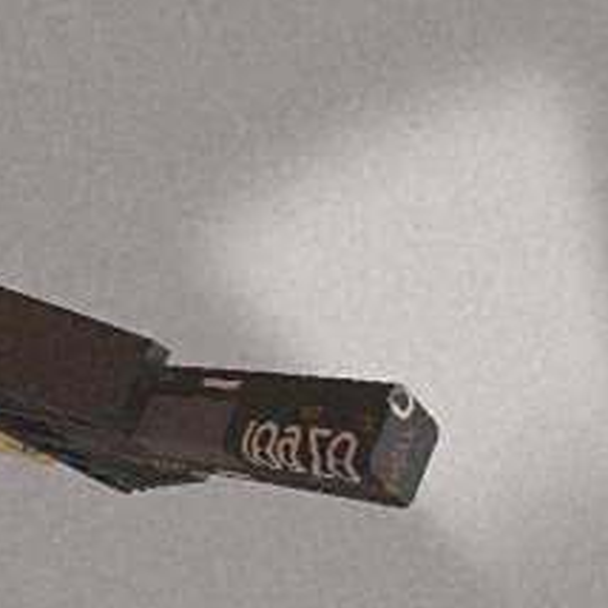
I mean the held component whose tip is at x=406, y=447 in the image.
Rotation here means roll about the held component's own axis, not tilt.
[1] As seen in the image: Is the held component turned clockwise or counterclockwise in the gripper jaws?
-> Clockwise

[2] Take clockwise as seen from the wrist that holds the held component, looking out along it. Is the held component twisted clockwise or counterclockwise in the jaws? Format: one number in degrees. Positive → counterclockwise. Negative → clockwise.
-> 5

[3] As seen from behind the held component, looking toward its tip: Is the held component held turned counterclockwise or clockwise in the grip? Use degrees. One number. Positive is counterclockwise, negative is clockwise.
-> 5
